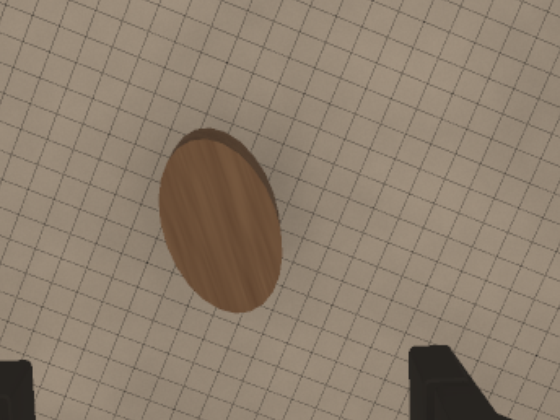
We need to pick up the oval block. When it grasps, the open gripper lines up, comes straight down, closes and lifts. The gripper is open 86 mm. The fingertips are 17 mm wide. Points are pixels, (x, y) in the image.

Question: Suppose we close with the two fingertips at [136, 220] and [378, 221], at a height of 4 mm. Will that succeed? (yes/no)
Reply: yes
